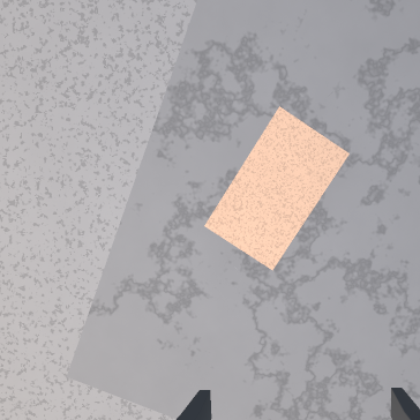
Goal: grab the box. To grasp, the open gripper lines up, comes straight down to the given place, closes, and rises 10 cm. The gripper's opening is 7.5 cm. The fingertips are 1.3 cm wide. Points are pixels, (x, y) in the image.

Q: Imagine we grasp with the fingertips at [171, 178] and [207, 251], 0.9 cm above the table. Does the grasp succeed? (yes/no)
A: no
